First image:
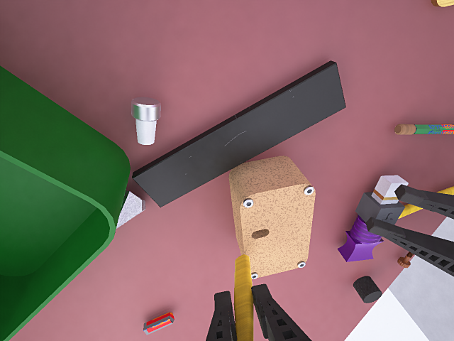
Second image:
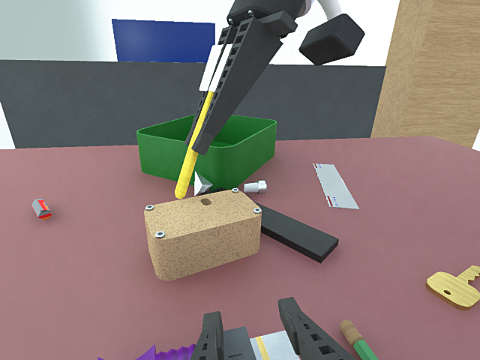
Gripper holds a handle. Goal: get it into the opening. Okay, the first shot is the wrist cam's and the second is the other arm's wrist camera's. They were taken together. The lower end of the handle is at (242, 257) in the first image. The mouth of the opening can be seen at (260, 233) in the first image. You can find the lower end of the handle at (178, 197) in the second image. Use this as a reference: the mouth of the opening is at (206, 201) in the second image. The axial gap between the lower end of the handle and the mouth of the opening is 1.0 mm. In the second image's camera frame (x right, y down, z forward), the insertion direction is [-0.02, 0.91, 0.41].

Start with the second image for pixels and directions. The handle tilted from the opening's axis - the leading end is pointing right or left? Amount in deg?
20° left
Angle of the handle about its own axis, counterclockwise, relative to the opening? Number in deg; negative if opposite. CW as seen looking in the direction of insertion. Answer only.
+19
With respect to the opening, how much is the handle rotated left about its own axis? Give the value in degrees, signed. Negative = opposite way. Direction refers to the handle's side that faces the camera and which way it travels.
-19
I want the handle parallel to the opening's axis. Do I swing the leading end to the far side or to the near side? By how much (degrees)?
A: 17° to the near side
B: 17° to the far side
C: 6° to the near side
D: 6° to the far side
B
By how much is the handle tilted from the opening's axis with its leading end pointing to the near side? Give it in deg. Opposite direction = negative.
+17
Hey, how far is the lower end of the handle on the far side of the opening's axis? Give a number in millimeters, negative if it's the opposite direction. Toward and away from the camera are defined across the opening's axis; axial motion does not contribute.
+8.5
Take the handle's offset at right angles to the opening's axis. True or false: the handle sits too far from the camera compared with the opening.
True
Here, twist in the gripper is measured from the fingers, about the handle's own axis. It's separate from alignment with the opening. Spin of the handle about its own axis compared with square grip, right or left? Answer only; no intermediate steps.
Right
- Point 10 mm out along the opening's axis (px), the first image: (264, 245)
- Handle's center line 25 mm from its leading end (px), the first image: (242, 278)
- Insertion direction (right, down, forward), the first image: [-0.19, -0.53, 0.83]
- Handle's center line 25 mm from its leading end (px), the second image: (187, 169)
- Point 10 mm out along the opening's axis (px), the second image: (205, 191)
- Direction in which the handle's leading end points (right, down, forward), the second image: [-0.30, 0.95, 0.06]
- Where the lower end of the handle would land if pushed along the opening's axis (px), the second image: (178, 198)
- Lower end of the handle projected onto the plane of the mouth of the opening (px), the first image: (241, 256)
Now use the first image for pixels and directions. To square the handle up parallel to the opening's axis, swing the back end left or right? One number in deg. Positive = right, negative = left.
+6
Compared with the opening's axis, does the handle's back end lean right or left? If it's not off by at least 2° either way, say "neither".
Left
